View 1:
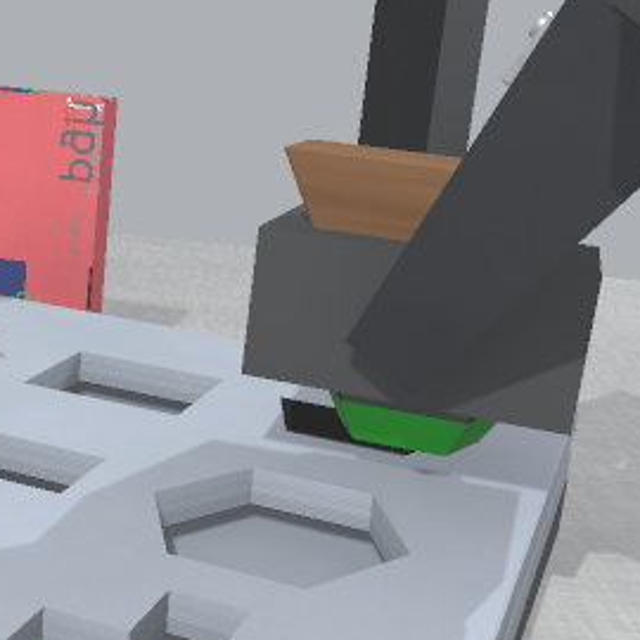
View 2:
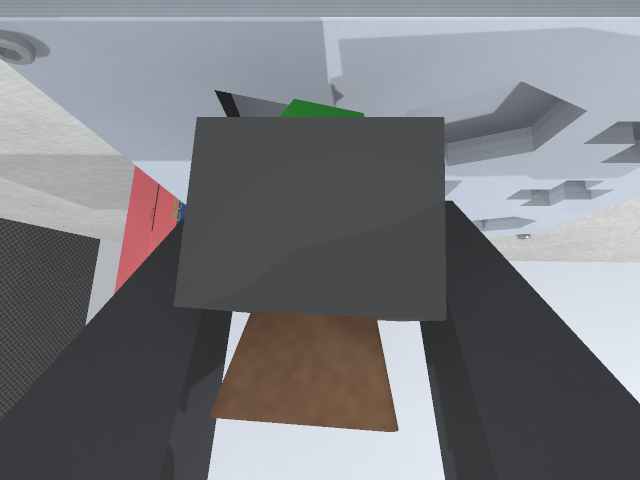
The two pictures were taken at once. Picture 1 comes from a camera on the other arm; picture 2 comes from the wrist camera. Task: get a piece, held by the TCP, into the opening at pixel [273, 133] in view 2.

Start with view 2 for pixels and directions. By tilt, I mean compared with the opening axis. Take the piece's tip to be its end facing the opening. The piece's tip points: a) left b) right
b
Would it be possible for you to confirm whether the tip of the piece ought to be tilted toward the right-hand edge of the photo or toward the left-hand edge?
It ought to be tilted toward the left-hand edge.
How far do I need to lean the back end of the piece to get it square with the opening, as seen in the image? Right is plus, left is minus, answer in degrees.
3°
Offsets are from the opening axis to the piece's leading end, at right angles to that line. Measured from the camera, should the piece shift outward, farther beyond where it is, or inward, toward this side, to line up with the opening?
Outward
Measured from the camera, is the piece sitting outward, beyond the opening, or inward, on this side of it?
Inward
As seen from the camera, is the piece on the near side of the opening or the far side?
near
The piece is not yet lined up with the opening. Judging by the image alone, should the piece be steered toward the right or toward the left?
Toward the left
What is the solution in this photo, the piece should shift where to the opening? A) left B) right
A
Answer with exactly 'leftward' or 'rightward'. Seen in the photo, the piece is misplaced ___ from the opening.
rightward
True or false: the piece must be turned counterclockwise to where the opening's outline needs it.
False
